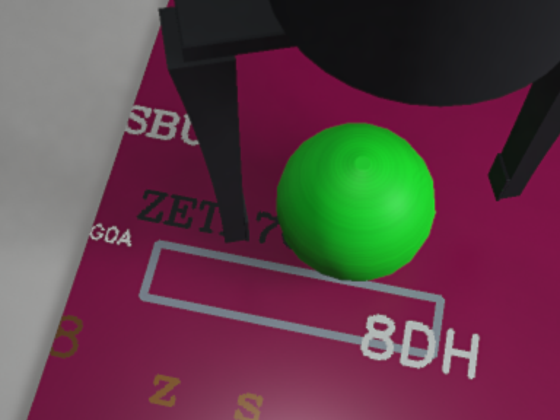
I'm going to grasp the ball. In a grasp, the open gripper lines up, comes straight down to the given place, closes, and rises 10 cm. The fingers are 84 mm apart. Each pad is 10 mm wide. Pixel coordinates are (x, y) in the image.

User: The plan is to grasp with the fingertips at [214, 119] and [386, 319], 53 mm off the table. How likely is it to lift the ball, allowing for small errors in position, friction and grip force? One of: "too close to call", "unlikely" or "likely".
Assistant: unlikely
